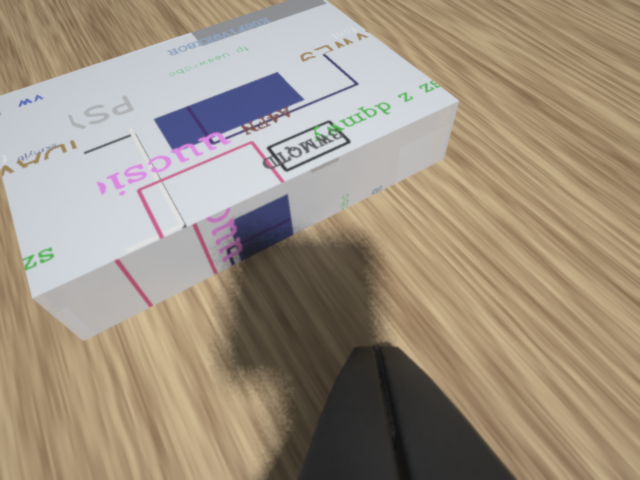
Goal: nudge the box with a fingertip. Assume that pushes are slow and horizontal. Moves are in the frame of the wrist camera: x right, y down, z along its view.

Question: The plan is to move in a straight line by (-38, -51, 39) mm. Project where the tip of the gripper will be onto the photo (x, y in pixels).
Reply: (250, 173)

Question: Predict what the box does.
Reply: It slides along with almost no turn.
